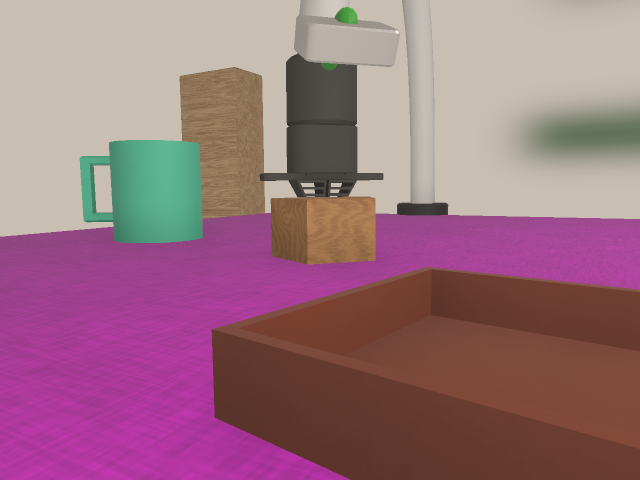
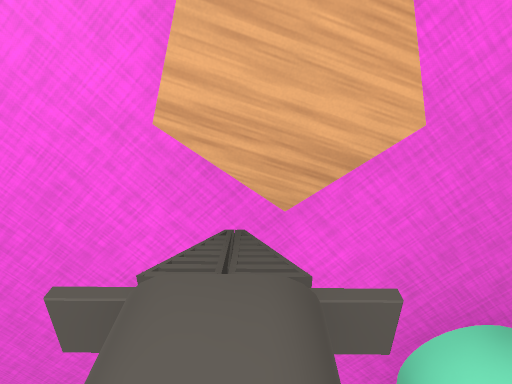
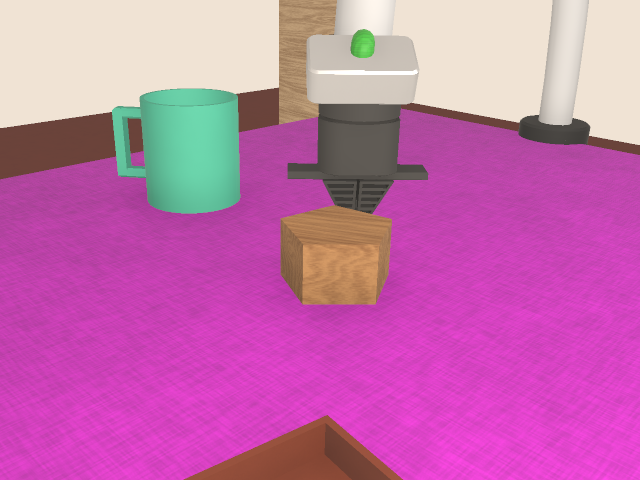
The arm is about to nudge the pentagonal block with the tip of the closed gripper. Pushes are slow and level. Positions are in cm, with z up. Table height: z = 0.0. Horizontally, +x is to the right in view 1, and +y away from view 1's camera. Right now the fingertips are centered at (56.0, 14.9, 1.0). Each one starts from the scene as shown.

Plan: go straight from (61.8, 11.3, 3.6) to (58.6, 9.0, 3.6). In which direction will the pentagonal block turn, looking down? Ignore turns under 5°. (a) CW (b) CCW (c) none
c

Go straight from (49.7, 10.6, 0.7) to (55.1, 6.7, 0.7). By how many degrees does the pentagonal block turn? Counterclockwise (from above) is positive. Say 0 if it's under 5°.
16

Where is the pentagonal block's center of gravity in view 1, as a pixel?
(326, 227)

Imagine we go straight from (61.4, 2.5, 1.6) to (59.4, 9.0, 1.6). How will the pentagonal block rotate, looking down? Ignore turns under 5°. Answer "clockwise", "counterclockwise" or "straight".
counterclockwise

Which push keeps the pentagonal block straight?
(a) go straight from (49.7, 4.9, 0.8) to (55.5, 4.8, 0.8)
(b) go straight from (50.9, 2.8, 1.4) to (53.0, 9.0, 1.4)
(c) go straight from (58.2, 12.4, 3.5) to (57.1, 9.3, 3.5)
(c)

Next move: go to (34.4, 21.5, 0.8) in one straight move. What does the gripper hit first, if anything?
The mug
